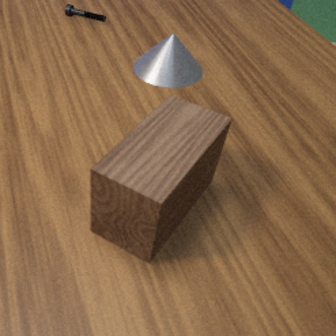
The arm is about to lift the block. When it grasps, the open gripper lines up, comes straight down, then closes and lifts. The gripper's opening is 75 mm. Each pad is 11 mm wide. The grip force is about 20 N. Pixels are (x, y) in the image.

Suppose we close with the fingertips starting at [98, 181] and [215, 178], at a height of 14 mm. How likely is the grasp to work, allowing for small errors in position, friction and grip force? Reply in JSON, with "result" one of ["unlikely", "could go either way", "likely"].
{"result": "could go either way"}
